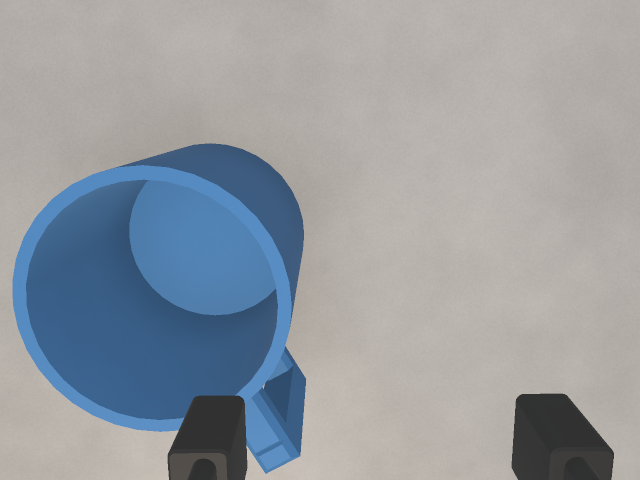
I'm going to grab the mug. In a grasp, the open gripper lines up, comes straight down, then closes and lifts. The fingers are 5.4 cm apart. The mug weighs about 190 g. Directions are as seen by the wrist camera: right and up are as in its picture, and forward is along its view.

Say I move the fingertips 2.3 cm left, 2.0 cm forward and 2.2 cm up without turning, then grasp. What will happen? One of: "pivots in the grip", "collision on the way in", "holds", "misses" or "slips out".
misses

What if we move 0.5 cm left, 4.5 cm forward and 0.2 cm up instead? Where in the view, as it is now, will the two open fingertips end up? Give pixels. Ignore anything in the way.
(249, 375) and (443, 374)

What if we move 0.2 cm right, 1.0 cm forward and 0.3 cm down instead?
(263, 430) and (508, 429)

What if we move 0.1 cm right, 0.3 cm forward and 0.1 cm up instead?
(251, 425) and (510, 424)

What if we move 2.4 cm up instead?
(246, 315) and (512, 313)
